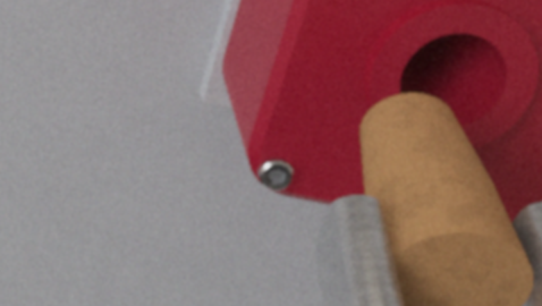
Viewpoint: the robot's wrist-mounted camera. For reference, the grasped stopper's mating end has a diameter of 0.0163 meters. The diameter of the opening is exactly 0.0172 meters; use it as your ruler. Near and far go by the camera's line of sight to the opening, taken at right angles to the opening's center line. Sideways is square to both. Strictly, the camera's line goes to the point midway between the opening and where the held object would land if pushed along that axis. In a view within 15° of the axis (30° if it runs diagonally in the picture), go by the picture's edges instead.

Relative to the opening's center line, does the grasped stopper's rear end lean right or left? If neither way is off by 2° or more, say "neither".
left
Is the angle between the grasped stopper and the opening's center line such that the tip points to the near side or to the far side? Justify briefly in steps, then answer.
Tip at (407, 130)
20 mm back along its center line: (438, 228)
If it were straight, that would be at (458, 205)
The difference has a component of 11.2 px to the far side
At about 6.67 px/mm, that's 11.2 / 6.67 = 1.7 mm
Its rear end leans asin(1.7 / 20) = 5° that way, so its tip points to the near side
Answer: near side
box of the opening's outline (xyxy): [399, 33, 507, 127]
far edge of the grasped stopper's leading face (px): (431, 159)
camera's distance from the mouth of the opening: 16.0 cm
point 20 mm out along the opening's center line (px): (504, 141)
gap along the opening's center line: 16.0 mm
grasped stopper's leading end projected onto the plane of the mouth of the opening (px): (376, 83)
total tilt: 12°
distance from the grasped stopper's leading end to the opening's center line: 12.4 mm
